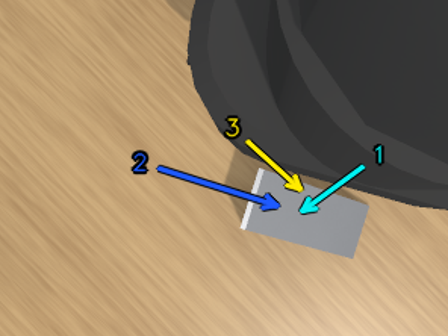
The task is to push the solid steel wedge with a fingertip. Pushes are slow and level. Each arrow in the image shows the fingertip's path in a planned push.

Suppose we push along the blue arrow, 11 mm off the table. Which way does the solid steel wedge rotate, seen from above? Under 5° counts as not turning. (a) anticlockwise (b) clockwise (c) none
c

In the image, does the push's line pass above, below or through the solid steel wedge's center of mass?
Through it

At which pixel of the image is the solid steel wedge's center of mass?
[290, 210]

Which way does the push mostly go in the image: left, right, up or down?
right

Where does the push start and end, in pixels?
From [159, 168] to [276, 205]
